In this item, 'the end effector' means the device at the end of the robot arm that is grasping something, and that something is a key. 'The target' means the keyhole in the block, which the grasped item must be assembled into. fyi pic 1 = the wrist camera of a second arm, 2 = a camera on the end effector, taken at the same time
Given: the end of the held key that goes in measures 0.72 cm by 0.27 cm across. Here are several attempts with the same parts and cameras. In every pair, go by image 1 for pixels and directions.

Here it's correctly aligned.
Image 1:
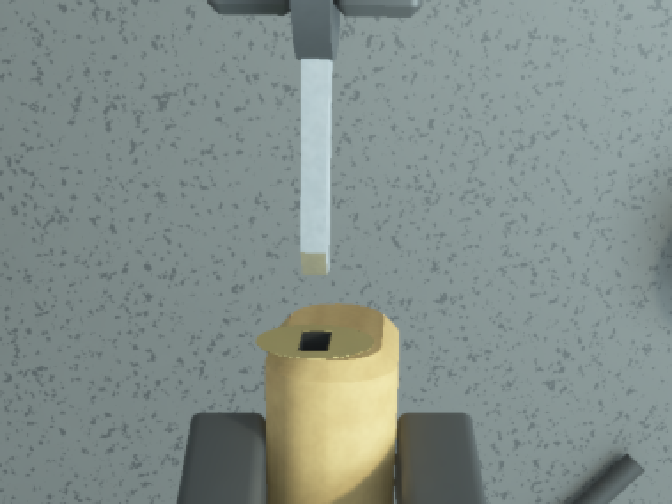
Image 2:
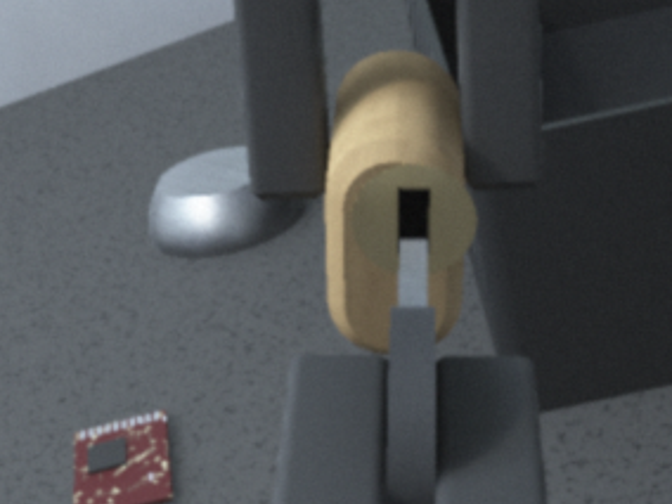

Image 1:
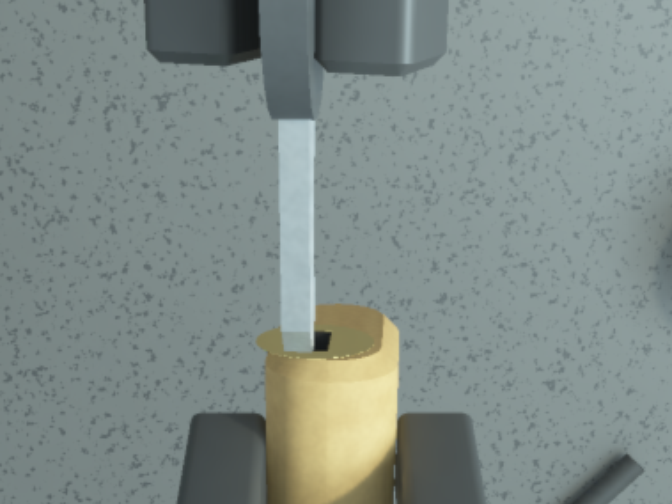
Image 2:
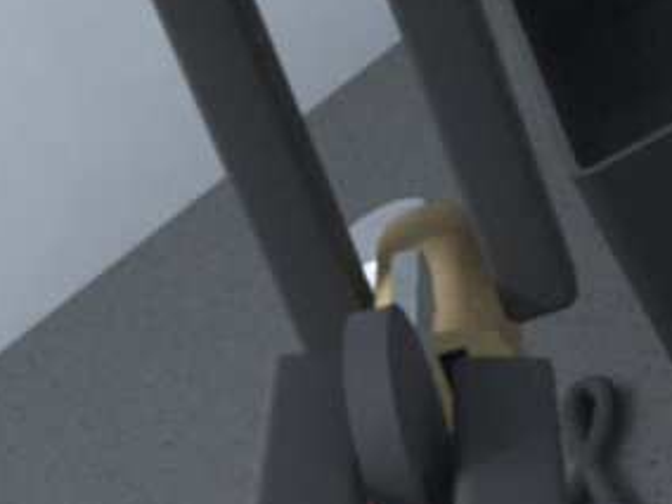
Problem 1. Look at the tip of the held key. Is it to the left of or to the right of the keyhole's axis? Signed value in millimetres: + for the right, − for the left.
-1.6

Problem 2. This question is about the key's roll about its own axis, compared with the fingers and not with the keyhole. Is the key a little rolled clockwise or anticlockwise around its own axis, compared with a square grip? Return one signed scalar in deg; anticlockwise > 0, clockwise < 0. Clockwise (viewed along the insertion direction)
18

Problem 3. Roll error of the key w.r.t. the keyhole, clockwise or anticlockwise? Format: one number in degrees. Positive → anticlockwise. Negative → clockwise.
0

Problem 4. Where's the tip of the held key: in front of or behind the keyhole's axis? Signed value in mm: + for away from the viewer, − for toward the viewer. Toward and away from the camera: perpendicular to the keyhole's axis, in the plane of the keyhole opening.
-17.5
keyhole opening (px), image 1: (315, 341)

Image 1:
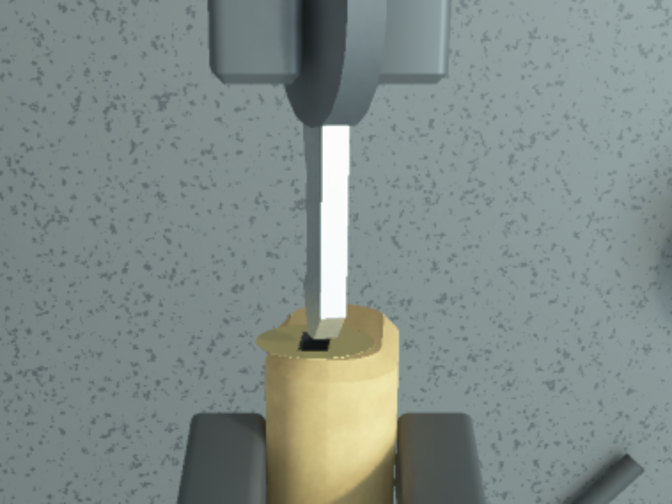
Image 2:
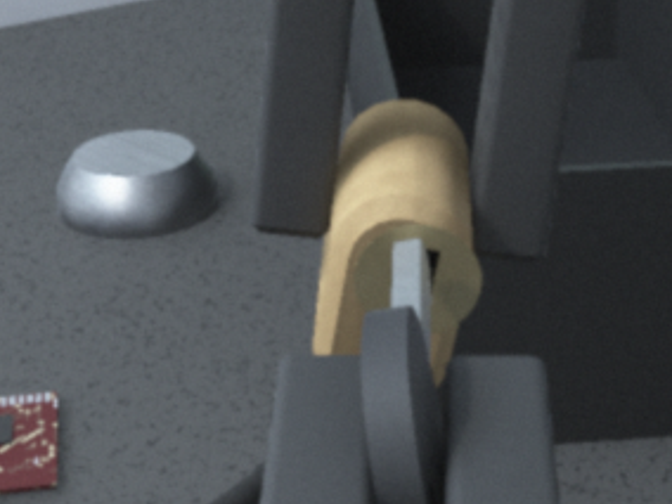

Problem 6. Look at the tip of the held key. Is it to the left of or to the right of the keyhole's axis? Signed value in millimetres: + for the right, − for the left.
0.8

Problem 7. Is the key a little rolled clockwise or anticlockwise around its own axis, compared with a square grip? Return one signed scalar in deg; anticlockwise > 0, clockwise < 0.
11

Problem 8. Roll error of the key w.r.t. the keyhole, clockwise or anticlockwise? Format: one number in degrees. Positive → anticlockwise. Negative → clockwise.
21

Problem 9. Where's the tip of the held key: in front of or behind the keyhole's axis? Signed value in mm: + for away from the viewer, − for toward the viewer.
-3.7
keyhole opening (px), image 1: (315, 341)

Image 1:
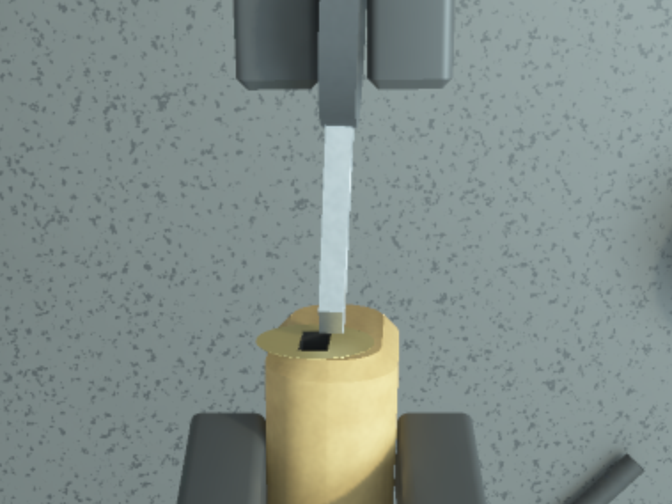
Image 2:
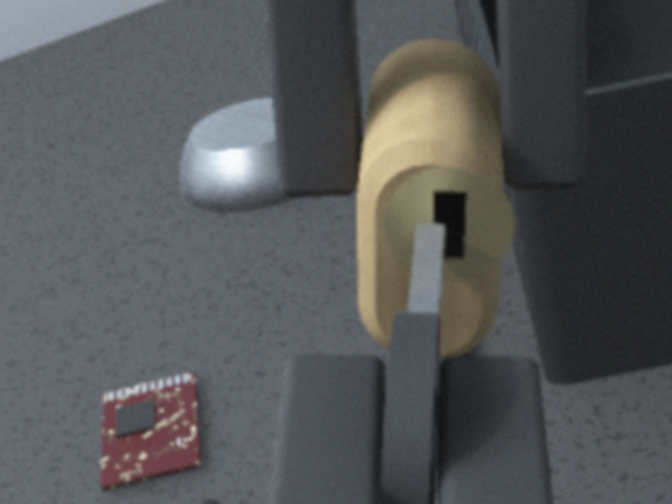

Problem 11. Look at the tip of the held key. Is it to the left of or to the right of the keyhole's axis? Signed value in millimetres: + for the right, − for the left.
1.8

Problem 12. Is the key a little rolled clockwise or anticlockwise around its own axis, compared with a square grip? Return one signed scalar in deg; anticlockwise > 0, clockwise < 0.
0

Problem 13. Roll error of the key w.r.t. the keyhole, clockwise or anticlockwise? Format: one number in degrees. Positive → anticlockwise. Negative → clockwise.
0

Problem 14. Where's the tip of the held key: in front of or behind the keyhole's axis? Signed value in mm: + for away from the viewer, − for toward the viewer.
0.9
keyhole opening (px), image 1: (315, 341)

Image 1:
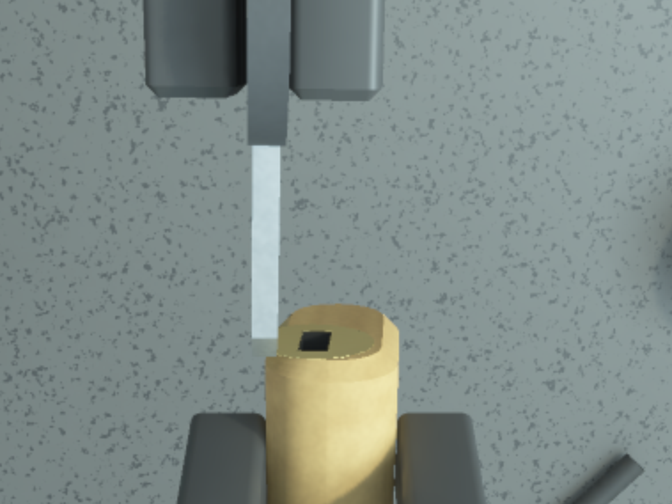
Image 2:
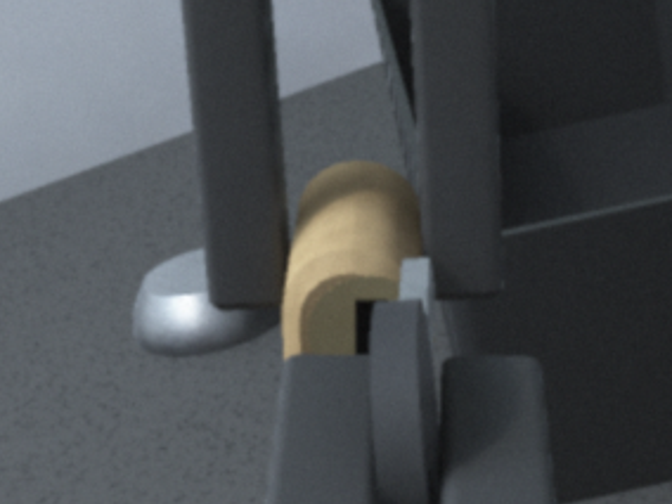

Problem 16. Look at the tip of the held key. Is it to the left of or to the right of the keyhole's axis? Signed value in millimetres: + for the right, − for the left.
-5.6

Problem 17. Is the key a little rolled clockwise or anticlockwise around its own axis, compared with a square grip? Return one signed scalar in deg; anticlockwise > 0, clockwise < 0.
7

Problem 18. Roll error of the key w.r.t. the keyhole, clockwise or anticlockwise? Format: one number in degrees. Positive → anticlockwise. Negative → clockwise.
7

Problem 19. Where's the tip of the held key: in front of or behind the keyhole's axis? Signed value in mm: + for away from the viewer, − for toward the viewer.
-6.0
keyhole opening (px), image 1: (315, 341)
